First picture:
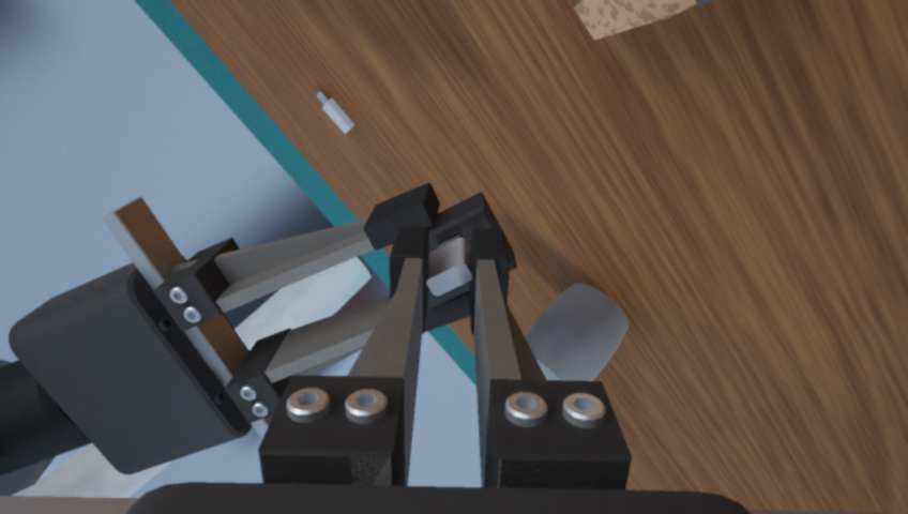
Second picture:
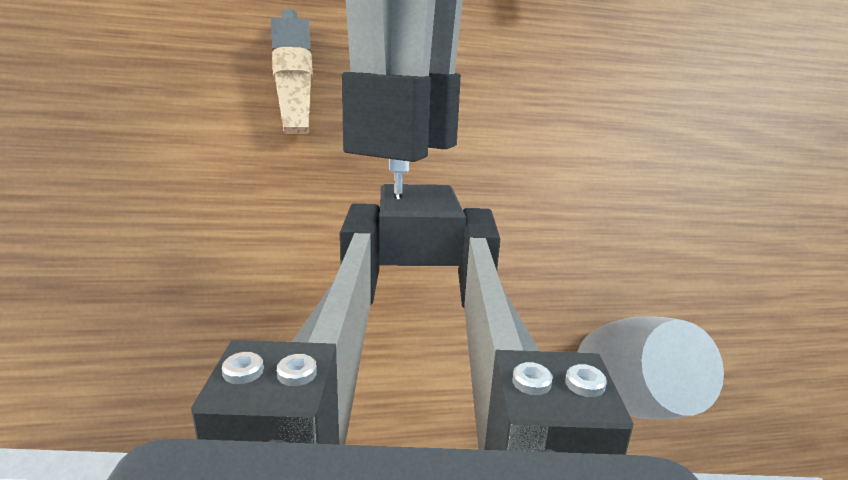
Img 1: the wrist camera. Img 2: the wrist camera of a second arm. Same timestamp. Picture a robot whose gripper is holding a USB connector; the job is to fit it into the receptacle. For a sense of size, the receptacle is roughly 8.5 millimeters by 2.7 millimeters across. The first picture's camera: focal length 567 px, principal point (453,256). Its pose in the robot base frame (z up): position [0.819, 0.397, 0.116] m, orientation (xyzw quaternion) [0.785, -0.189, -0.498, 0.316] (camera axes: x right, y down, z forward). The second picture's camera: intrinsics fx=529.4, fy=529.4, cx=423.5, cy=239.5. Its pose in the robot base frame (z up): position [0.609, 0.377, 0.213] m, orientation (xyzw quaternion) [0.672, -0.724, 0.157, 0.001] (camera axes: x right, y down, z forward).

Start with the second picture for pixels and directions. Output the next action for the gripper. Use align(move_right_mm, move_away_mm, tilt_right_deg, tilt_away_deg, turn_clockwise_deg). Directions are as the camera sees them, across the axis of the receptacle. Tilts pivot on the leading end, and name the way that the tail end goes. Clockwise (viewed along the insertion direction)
align(0.0, 0.0, 0, 0, 0)
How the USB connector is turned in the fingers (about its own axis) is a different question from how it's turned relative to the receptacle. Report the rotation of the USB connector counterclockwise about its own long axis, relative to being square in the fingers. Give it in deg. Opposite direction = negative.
+29
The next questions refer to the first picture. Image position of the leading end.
(450,243)
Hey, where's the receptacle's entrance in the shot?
(450,241)
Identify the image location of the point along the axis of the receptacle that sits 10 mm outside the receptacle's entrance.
(449,253)
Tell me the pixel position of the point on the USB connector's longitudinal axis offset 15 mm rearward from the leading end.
(449,262)
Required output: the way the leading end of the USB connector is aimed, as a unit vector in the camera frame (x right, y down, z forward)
[0.00, -0.40, 0.92]
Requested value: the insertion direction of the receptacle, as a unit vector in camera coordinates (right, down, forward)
[0.00, -0.39, 0.92]
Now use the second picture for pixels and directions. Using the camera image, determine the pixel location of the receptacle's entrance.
(398,194)
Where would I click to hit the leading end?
(398,191)
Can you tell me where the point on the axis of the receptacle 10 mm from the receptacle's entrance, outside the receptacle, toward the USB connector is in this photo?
(398,162)
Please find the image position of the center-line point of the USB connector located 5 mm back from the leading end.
(398,175)
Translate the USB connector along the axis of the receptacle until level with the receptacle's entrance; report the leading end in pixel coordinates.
(398,194)
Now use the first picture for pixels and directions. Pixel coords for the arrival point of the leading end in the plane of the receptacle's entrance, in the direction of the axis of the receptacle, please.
(450,241)
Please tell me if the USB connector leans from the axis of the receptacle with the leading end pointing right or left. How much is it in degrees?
0 degrees
